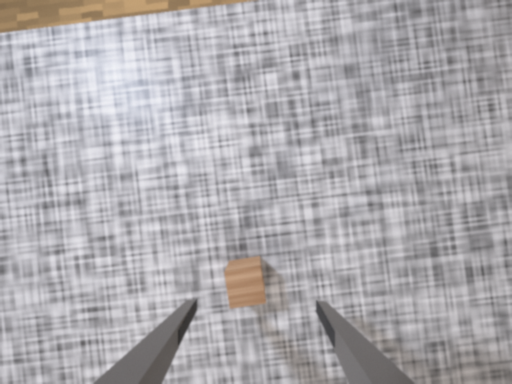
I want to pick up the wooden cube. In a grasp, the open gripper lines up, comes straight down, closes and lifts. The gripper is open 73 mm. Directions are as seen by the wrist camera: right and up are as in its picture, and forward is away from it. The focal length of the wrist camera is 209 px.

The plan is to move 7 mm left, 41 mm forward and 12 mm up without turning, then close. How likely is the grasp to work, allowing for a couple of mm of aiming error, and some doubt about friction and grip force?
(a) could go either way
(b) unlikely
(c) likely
a

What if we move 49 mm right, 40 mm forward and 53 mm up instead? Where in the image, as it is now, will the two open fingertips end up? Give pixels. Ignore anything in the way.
(271, 212) and (362, 213)
